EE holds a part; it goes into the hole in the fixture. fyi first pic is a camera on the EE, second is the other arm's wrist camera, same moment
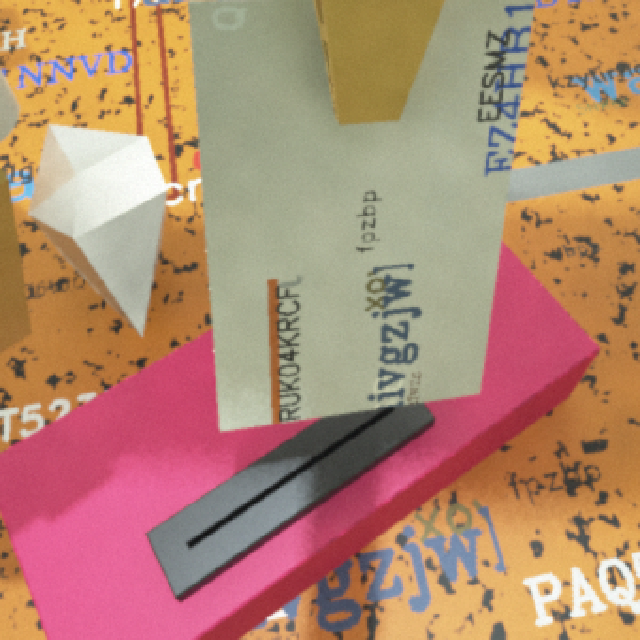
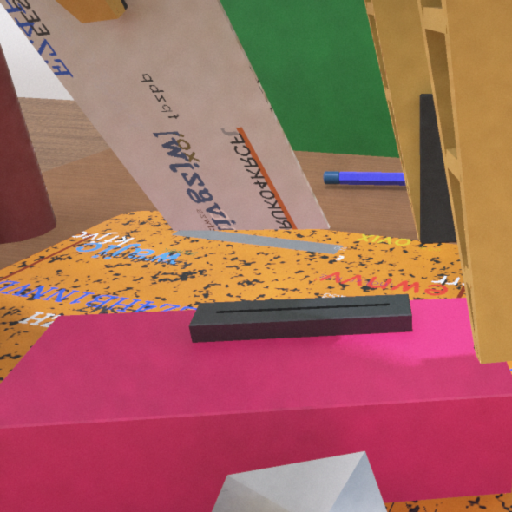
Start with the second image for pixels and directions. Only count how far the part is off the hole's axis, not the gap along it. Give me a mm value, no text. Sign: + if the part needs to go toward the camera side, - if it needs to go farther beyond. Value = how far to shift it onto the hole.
5

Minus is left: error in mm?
-13 mm

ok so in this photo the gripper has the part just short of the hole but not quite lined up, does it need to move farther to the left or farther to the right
farther to the right

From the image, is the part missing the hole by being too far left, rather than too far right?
Yes

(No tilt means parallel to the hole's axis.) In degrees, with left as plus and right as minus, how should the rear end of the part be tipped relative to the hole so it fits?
-19°

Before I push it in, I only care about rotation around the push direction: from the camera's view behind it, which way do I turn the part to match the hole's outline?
Counterclockwise

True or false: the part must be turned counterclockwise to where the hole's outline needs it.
True

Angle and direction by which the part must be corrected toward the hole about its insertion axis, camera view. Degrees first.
21° counterclockwise

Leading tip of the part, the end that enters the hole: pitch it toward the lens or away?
Toward the lens

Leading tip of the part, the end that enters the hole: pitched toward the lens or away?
Away
